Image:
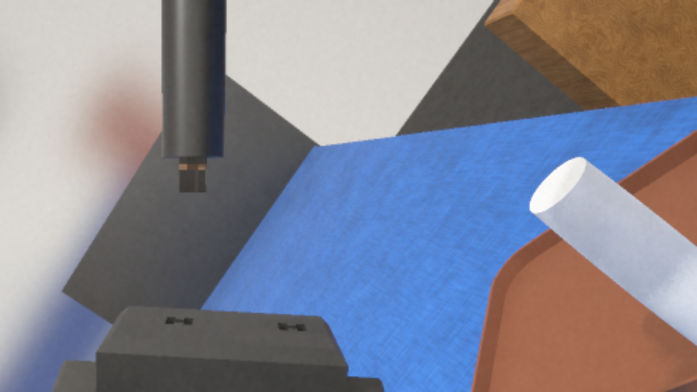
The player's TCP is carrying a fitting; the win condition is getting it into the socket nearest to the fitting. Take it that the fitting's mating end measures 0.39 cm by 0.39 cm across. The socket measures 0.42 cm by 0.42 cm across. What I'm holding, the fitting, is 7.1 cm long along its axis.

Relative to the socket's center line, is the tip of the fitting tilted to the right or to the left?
Right
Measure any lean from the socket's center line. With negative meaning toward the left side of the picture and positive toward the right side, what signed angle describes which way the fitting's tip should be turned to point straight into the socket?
-2°
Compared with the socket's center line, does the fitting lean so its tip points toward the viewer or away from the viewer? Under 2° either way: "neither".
Toward
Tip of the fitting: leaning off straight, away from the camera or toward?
Toward
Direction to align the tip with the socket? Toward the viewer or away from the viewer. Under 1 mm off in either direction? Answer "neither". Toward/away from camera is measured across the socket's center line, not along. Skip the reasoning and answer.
Toward
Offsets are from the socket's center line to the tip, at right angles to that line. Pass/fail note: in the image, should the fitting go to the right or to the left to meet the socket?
To the left
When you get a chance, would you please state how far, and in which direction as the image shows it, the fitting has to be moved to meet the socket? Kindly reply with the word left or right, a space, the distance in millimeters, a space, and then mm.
left 1.3 mm
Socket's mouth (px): (179, 320)
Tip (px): (192, 192)
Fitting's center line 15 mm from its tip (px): (193, 82)
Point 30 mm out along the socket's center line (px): (187, 111)
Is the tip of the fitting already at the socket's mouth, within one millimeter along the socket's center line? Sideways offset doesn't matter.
No
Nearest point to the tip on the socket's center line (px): (184, 193)
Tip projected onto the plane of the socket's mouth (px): (187, 317)
